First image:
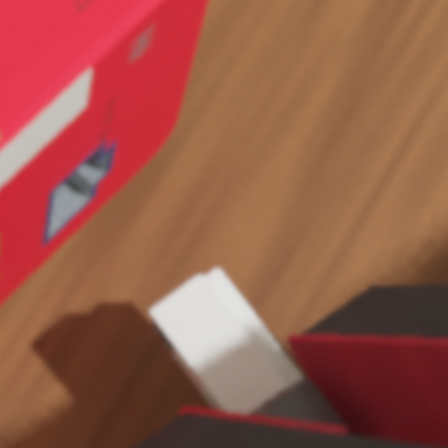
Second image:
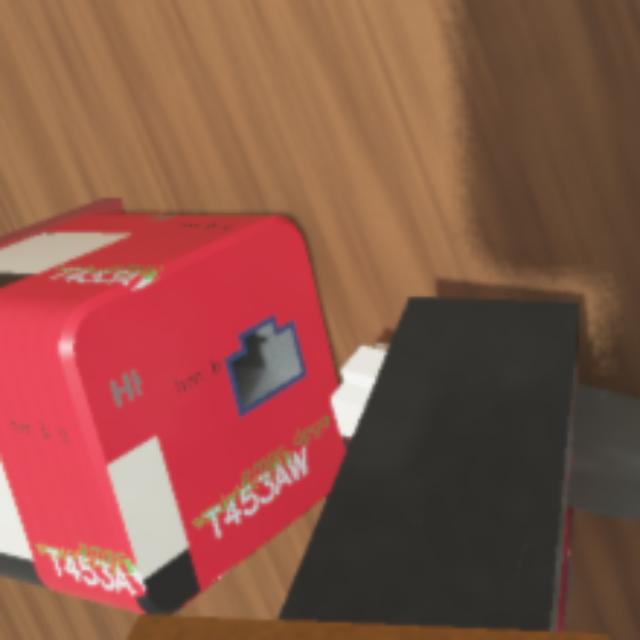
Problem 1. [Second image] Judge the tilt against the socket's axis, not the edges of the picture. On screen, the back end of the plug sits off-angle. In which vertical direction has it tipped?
Down
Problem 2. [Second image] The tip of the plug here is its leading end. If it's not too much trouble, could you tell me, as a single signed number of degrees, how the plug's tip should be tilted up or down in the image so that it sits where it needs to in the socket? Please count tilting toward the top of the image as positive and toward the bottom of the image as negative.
-7°
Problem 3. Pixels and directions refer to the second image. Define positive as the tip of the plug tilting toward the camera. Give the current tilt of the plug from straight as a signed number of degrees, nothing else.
9
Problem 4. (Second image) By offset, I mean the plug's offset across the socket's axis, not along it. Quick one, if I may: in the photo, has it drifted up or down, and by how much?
Down, 1.5 mm
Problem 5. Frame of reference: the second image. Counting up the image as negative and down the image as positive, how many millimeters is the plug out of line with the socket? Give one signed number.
+1.5 mm
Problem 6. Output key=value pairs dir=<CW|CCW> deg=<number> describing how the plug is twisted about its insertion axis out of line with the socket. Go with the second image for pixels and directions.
dir=CCW deg=15
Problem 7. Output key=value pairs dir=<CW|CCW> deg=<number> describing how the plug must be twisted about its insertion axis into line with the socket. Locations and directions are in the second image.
dir=CW deg=15
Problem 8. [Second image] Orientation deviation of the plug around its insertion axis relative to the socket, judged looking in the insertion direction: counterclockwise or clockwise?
counterclockwise
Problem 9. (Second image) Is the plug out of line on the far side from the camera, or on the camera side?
On the far side from the camera, 0.8 mm.
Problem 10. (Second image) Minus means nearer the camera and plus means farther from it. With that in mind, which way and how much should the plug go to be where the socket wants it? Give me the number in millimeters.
-0.8 mm
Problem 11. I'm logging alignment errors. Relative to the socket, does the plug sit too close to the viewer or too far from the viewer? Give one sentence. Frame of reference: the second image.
It sits too far from the viewer.
